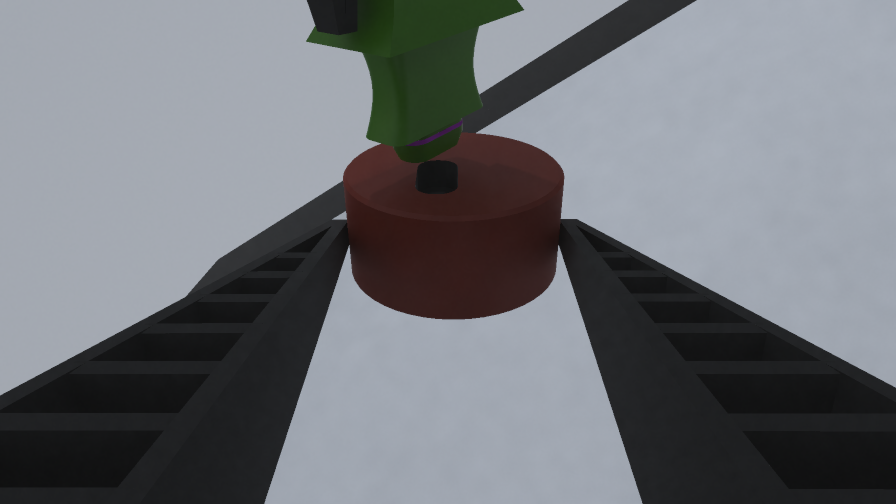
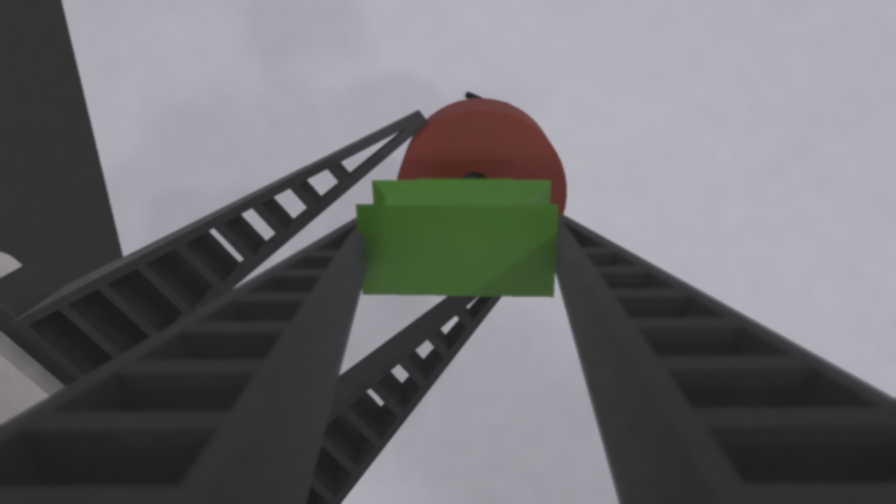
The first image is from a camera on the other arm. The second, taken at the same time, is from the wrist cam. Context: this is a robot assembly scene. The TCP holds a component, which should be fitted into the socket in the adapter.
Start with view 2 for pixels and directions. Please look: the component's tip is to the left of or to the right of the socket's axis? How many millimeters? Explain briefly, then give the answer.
Tip at (465, 191), socket at (460, 197)
Gap along the axis ≈ 4.5 mm
Pushed straight in, it lands at (465, 186)
Its miss has a component of 4.8 px to the right
Scale that way ≈ 3.95 px/mm
Offset = 4.8 / 3.95 = 1.2 mm
Final answer: Right, 1.2 mm
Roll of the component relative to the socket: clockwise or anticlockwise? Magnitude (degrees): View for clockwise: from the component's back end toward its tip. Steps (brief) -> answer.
Across its tip, its midline runs from (437, 191) to (493, 191)
Matched to the socket, that would run from (443, 207) to (488, 174)
So it's rolled about 37° clockwise
Final answer: Clockwise, 37°
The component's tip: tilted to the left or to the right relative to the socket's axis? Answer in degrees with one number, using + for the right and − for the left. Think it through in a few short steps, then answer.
Tip at (465, 191)
30 mm back along its center line: (459, 233)
If it were straight, that would be at (466, 232)
The difference has a component of 7.5 px to the left
At about 4.96 px/mm, that's 7.5 / 4.96 = 1.5 mm
Its back end leans asin(1.5 / 30) = 3° that way, so its tip points to the right
Final answer: +3
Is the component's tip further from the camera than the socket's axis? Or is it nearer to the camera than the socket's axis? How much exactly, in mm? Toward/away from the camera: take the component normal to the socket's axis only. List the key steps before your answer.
View 2: tip at (465, 191), socket at (460, 197)
View 1: tip at (428, 149), socket at (437, 176)
Let g be the gap along the axis, d the offset away from view 2's camera, and s the offset to the right in view 2
s ≈ 1.2 mm
In view 2 it looks -1.5 mm out along the axis: 0.29 g + 0.96 d - 0.01 s = -1.5
In view 1 it looks 5.2 mm out along the axis: 0.92 g - 0.25 d + 0.3 s = 5.2
Solving: g = 4.5 mm, d = -2.9 mm
Final answer: Nearer, 2.9 mm
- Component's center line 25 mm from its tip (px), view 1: (421, 14)
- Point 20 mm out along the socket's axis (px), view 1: (435, 71)
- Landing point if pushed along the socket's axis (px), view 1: (429, 170)
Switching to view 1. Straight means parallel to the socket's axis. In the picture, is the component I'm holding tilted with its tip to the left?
No
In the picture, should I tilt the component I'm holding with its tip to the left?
Yes
